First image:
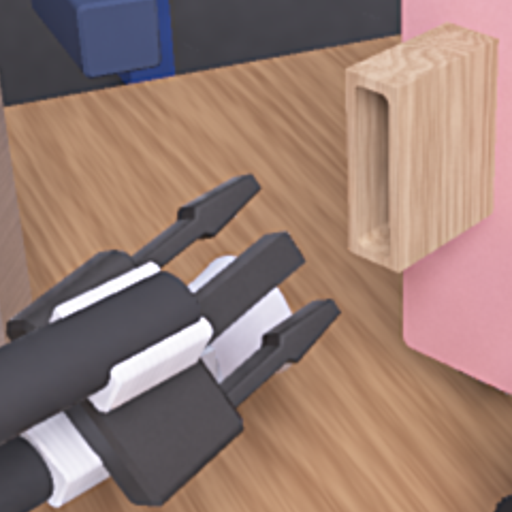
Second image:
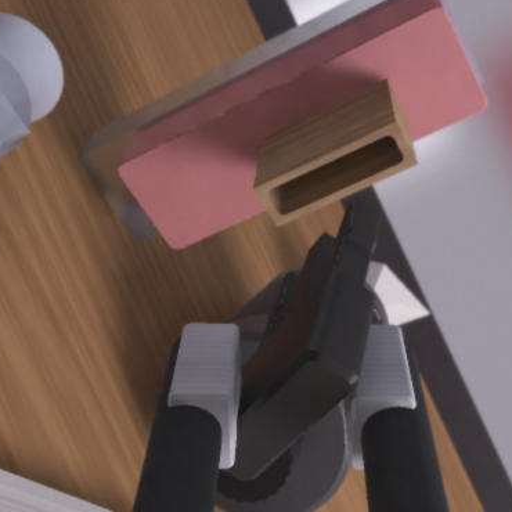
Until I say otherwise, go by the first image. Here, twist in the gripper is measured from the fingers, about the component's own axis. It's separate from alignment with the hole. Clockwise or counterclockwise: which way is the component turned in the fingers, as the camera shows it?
clockwise
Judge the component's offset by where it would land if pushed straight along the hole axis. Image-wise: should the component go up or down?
Up
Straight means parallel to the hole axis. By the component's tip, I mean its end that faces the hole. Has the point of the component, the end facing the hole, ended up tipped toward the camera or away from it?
Toward the camera
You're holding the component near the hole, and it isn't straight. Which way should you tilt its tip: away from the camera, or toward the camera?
away
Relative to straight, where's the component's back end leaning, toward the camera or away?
It's leaning away from the camera.
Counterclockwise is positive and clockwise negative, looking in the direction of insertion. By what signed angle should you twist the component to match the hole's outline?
-29°
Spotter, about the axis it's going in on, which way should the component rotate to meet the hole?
Clockwise
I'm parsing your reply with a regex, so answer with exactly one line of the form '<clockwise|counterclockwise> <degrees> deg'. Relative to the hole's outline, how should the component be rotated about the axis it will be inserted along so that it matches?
clockwise 29 deg
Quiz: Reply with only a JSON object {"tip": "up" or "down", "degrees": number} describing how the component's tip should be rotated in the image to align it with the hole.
{"tip": "down", "degrees": 9}
